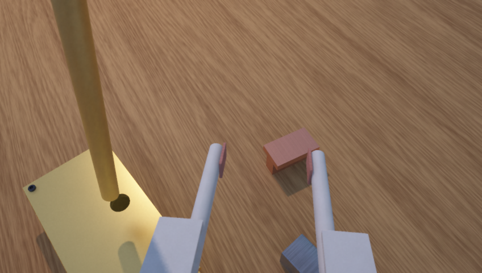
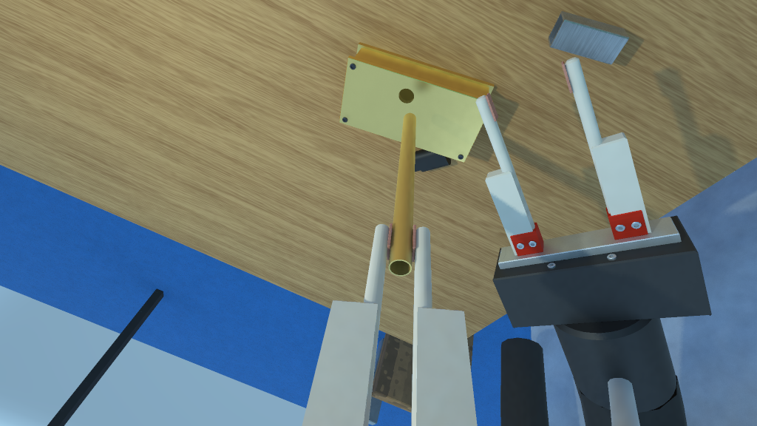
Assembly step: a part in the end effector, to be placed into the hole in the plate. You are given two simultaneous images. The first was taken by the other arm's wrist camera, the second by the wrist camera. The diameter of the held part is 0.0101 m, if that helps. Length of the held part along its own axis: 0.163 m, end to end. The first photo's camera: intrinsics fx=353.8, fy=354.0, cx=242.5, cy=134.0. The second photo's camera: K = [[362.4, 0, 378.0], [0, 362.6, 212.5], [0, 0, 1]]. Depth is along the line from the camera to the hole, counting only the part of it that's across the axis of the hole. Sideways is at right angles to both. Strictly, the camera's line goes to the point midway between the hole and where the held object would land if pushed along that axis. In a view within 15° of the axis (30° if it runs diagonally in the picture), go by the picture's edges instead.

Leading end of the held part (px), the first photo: [110, 193]
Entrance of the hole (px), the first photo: [120, 202]
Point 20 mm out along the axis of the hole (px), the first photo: [110, 188]
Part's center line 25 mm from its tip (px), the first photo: [105, 171]
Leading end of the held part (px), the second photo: [409, 119]
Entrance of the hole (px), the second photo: [406, 96]
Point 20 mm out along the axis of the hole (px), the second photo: [401, 107]
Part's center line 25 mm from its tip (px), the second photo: [408, 132]
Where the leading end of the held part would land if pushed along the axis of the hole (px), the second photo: [416, 101]
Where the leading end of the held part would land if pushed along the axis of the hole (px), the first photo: [124, 214]
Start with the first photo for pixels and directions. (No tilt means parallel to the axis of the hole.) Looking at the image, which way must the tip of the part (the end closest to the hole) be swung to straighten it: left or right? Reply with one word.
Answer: right
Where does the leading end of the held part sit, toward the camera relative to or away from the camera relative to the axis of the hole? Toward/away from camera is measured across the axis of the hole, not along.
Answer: Toward
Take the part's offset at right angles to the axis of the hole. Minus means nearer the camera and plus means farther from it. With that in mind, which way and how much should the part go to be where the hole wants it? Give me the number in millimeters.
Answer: +9.4 mm
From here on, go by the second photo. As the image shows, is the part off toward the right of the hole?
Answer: Yes
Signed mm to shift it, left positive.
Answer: 9.5 mm
